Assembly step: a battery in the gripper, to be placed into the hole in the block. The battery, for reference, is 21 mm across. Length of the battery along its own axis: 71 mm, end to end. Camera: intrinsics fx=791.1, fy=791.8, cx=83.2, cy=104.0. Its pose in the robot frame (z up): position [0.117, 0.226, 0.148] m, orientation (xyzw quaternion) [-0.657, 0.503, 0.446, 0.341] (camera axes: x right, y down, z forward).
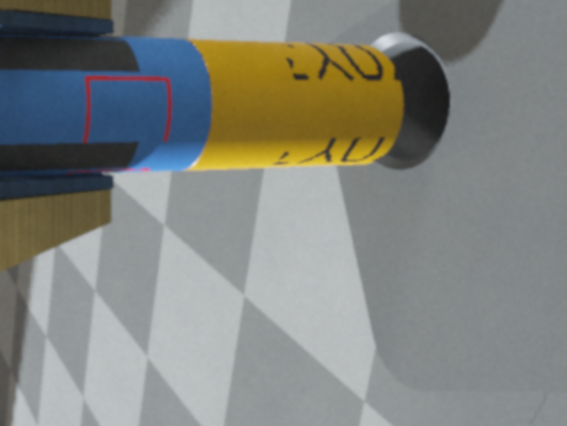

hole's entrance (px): [396, 101]
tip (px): [360, 104]
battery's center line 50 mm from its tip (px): [99, 104]
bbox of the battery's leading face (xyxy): [322, 44, 405, 163]
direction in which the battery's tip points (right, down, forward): [0.93, 0.00, 0.37]
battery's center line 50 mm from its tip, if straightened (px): [99, 104]
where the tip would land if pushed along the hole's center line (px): [399, 104]
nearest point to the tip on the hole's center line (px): [357, 101]
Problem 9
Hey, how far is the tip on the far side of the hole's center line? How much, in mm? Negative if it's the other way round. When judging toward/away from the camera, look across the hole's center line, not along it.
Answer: -0.9
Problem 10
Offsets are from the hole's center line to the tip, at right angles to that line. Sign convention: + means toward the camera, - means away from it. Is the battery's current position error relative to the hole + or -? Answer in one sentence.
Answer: The error is +.
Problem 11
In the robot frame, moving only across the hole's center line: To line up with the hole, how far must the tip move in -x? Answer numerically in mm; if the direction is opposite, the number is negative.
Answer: -0.3
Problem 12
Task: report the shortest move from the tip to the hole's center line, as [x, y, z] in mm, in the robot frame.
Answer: [0.3, 1.1, 0.0]
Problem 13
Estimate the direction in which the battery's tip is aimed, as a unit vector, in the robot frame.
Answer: [0.00, 0.00, -1.00]
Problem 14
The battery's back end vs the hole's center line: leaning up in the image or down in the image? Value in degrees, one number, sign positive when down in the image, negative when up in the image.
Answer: 0
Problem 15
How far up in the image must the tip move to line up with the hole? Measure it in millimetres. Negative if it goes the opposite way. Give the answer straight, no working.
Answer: 0.6
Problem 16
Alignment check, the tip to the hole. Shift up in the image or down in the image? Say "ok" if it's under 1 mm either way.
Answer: ok
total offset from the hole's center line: 1.1 mm
